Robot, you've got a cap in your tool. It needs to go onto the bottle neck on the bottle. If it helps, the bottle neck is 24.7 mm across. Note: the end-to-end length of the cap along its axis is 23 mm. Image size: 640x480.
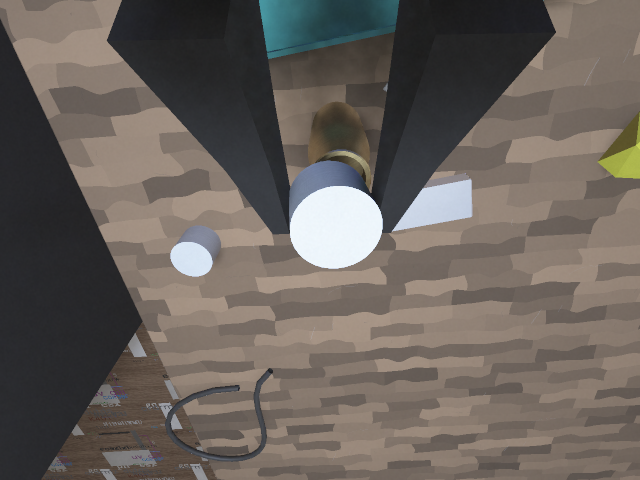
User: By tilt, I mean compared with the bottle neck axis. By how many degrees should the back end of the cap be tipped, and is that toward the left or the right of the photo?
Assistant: 6.4°, toward the left.
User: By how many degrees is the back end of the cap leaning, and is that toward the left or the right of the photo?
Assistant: 6.4°, toward the right.
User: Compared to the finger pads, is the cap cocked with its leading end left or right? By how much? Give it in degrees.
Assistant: Left, 6.4°
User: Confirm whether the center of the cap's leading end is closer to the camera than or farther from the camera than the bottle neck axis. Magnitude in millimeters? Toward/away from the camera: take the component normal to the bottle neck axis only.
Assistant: 0 mm
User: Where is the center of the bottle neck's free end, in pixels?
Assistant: (340, 179)
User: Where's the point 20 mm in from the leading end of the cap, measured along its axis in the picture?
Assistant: (335, 224)
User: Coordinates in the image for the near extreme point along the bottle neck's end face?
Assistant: (340, 151)
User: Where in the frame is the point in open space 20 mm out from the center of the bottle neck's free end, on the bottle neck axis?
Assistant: (342, 200)
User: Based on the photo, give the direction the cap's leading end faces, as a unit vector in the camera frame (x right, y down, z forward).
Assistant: [-0.11, -0.48, 0.87]
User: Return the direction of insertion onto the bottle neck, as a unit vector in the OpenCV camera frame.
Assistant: [0.01, -0.49, 0.87]
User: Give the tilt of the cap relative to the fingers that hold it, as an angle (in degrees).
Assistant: 54.8°
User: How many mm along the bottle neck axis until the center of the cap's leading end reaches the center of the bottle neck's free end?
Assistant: 19 mm
